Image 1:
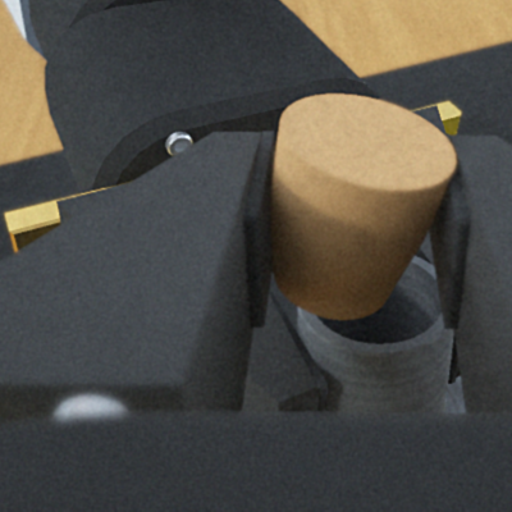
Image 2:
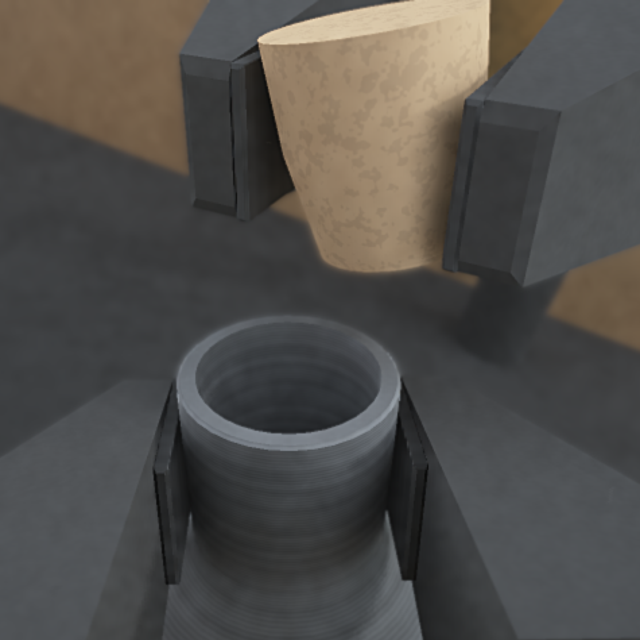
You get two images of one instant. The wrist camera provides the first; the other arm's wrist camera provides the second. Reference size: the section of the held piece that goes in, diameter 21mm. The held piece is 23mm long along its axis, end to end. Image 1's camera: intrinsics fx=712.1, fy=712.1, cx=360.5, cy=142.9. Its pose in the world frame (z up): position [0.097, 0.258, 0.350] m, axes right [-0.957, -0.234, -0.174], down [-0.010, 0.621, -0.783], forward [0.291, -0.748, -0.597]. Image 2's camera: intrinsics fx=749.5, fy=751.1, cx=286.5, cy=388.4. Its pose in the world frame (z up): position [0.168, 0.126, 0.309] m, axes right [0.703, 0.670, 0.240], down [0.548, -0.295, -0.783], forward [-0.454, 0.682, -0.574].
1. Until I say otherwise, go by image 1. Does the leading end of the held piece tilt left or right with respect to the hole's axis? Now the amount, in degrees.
11° left
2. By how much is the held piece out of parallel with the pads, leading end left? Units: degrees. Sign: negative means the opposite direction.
11
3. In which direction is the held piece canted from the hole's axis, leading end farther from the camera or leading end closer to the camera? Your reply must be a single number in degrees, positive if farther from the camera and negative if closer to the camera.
1
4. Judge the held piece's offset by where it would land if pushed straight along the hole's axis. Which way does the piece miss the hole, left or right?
left
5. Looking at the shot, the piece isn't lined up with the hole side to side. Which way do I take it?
Right
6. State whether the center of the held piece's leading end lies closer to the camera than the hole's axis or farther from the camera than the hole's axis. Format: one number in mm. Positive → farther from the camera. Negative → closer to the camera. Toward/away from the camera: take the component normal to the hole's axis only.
-11.6
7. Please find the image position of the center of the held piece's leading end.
(331, 276)
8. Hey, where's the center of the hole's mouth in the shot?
(376, 295)
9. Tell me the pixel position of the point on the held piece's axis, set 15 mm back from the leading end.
(355, 188)
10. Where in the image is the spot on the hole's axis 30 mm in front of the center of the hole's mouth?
(384, 133)
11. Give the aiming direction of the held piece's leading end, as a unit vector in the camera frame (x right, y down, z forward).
[-0.22, 0.84, 0.49]
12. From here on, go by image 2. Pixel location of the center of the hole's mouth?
(288, 372)
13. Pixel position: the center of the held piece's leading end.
(392, 241)
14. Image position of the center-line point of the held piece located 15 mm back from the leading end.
(379, 102)
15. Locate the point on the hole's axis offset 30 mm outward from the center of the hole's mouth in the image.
(288, 109)
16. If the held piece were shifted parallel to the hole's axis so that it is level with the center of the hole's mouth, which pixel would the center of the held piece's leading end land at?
(383, 340)
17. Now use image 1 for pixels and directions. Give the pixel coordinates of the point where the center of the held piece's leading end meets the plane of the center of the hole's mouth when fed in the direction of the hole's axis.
(331, 346)
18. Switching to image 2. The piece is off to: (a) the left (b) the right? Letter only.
b
